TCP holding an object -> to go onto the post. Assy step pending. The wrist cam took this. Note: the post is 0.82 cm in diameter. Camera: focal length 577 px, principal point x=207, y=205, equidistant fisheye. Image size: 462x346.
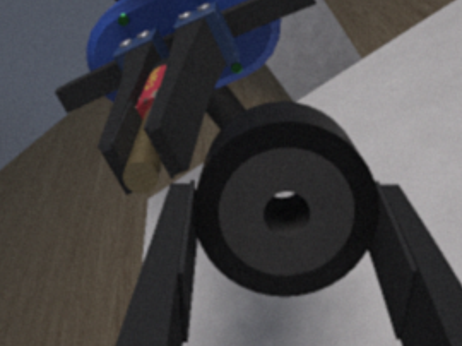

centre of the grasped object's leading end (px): x=282, y=178
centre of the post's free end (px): x=140, y=178
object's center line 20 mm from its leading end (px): x=286, y=210
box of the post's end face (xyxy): [123, 162, 158, 193]
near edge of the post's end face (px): x=140, y=162
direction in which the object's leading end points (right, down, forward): [0.08, -0.34, 0.94]
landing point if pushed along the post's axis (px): x=280, y=170
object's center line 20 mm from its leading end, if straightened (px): x=289, y=227
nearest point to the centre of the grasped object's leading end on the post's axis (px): x=138, y=186

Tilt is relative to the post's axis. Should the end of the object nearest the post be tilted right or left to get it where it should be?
left

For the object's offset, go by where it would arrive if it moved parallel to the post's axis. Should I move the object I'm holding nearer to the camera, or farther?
I should move it farther.

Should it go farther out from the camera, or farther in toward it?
Farther out from the camera, 5 mm.

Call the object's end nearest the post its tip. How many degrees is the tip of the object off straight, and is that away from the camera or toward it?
10°, away from the camera

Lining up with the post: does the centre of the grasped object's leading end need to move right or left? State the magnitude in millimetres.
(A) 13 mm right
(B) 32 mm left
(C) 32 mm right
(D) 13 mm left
B

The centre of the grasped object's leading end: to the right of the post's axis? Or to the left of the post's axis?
right
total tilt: 11°
